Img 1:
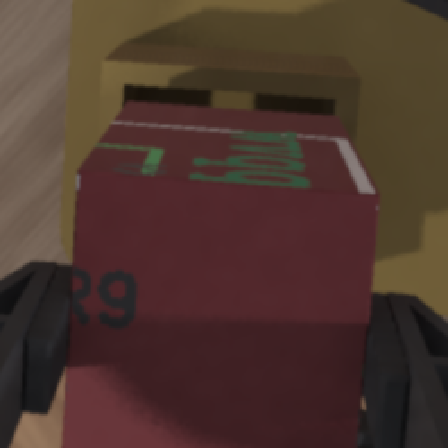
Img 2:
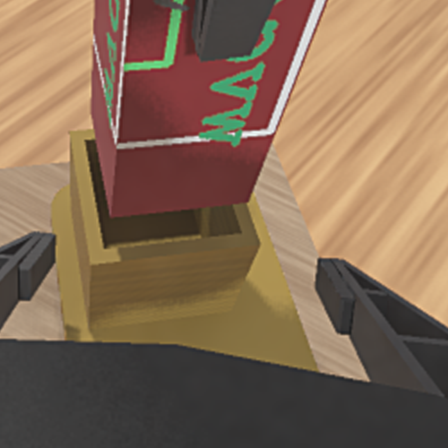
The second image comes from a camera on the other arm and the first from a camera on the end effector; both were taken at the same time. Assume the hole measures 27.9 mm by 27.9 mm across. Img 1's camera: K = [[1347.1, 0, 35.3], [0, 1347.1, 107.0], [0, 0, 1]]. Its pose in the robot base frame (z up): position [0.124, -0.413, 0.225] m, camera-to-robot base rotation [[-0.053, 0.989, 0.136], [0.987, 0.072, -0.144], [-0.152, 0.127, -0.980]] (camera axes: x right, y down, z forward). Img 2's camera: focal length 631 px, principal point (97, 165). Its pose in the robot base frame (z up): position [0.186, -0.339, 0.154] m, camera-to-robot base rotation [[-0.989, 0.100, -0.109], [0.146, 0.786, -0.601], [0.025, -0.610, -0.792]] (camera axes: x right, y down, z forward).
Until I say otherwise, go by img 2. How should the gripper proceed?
It's lined up and straight, so push it straight in.

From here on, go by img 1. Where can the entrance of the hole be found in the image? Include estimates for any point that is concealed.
(221, 194)

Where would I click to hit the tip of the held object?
(224, 210)

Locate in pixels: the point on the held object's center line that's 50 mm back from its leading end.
(216, 320)

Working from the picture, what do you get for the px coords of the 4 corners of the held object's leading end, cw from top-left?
(127, 100), (338, 116), (321, 320), (115, 301)

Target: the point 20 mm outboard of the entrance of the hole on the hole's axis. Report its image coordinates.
(218, 226)

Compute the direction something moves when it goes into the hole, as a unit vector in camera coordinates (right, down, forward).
[0.15, -0.13, 0.98]

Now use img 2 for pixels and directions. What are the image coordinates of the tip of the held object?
(165, 155)

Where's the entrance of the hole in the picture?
(159, 184)

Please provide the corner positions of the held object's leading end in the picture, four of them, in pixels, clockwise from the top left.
(90, 112), (212, 102), (248, 203), (110, 218)

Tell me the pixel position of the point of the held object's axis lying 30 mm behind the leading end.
(187, 38)

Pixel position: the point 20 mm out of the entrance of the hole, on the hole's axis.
(170, 120)

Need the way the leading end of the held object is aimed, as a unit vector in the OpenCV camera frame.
[-0.03, 0.61, 0.79]

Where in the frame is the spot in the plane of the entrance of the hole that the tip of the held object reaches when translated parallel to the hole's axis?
(159, 186)

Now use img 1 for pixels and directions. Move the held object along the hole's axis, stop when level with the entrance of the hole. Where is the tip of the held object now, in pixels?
(225, 195)
